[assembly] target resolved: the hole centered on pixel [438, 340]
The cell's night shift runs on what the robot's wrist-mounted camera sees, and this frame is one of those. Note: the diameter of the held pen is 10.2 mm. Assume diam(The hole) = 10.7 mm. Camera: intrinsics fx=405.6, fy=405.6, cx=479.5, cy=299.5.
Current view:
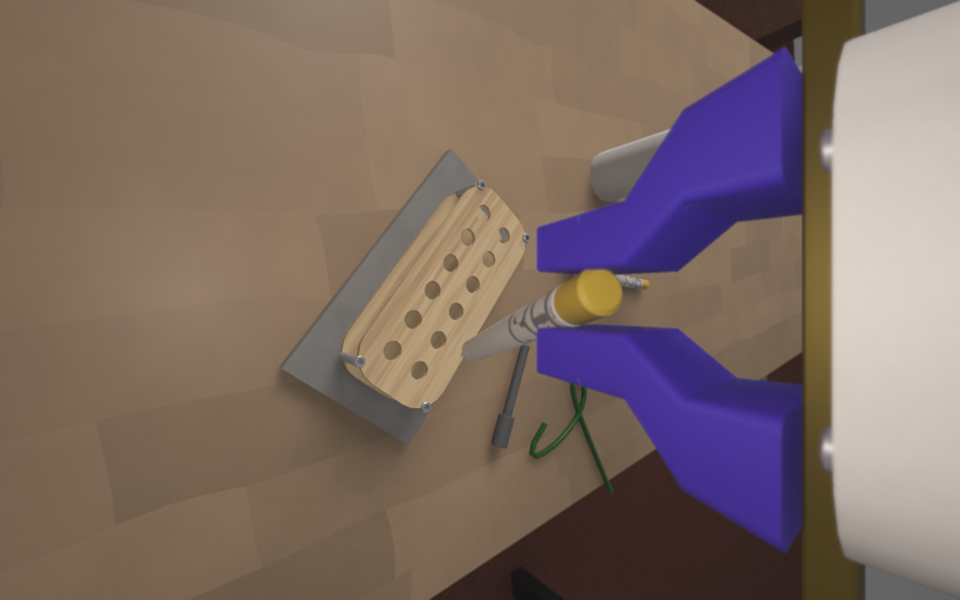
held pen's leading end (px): (461, 355)
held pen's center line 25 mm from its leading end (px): (473, 349)
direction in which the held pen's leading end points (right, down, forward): [-0.26, 0.23, 0.94]
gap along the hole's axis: 36.2 mm
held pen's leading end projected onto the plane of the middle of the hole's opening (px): (425, 348)
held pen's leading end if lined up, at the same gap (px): (475, 345)
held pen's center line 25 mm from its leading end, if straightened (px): (493, 361)

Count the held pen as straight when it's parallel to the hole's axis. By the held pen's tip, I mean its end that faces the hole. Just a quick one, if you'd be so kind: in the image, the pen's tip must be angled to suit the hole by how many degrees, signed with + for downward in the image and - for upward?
-8.5°

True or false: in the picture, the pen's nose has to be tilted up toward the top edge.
True

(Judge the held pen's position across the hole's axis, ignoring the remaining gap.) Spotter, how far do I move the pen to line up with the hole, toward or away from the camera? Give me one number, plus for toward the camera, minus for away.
-7.9 mm

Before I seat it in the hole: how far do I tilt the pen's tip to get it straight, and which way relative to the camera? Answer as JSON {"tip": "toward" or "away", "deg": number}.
{"tip": "toward", "deg": 24.2}

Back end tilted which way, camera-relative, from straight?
Toward the camera.

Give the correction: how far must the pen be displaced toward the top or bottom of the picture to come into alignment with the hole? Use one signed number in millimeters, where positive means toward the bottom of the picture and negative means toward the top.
-6.1 mm

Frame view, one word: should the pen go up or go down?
up
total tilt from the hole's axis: 25.5°
